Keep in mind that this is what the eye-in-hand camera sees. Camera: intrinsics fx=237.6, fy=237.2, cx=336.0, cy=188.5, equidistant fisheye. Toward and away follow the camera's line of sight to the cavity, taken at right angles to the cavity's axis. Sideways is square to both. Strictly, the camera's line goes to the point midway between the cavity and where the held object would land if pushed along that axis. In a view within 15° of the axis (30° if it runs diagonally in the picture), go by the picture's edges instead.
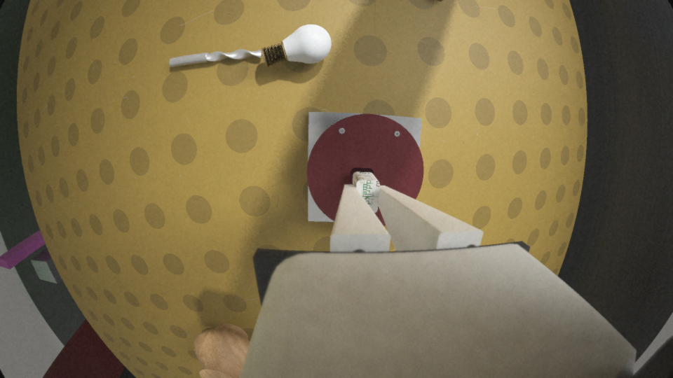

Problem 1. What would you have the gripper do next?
It's lined up and straight, so guide it straight in.

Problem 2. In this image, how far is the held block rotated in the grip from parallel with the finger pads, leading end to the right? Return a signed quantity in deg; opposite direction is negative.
0
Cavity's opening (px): [361, 184]
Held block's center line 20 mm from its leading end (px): [366, 195]
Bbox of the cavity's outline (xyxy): [348, 167, 373, 199]
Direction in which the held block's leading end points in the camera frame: [-0.03, -0.28, 0.96]

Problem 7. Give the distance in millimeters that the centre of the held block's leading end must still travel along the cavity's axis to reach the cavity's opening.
Can't tell exactly from this far: about 3 to 23 mm. A closer look would settle it.
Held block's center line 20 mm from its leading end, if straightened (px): [366, 195]
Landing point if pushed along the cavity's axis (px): [361, 184]
